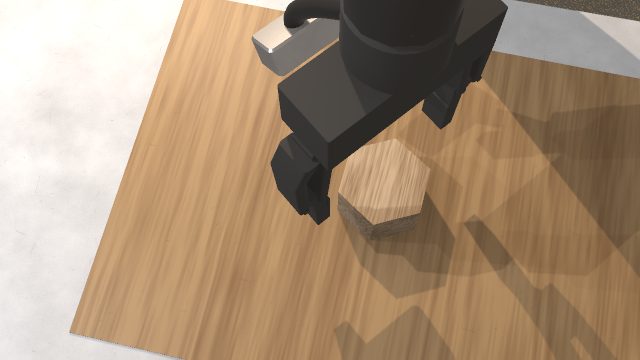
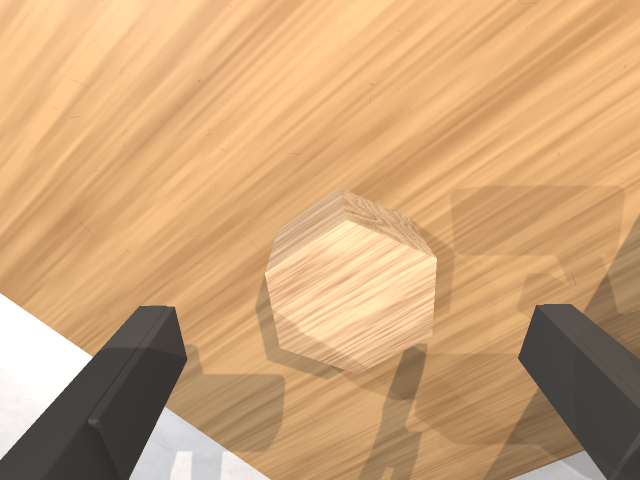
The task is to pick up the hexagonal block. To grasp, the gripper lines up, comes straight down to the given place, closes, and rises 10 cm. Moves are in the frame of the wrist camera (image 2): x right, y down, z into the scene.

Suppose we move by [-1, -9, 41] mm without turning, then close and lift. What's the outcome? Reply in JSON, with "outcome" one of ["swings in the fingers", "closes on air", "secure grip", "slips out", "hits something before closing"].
{"outcome": "secure grip"}

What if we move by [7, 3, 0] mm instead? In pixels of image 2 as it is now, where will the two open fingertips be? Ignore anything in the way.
[206, 343] and [549, 341]

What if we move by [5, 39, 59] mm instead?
[243, 376] and [458, 375]
